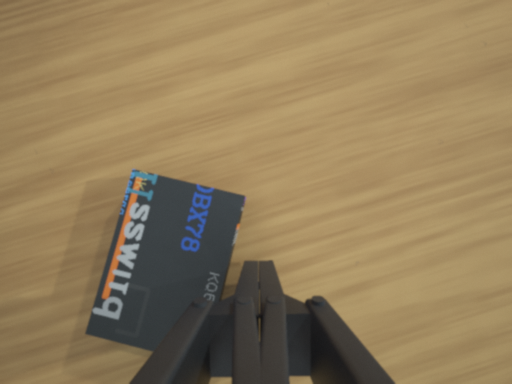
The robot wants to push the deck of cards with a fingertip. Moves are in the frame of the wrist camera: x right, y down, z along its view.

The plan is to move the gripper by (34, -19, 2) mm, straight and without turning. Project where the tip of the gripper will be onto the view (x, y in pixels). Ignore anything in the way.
(322, 243)

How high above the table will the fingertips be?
7 mm

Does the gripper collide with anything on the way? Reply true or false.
false

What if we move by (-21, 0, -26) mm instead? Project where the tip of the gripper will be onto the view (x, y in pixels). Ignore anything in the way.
(211, 302)

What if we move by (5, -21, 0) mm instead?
(268, 241)

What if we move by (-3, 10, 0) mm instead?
(253, 299)
